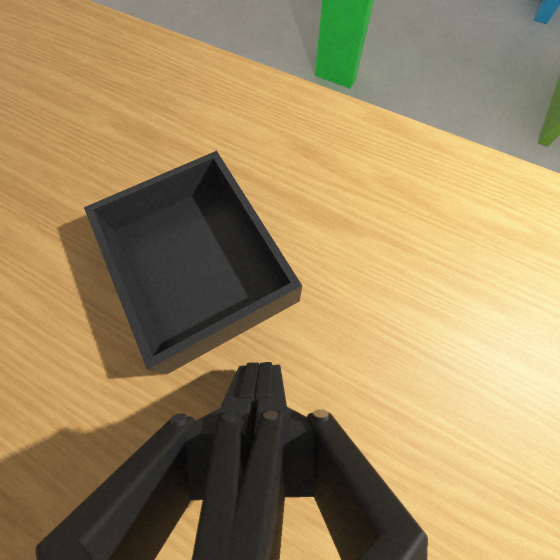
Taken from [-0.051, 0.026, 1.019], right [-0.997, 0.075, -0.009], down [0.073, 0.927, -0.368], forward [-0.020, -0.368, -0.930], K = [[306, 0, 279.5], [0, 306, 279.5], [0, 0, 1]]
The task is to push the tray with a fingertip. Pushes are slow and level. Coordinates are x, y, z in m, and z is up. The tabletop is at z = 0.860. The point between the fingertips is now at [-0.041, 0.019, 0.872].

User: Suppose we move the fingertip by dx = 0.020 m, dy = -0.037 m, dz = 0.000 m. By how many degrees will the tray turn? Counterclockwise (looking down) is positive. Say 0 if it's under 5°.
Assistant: 0
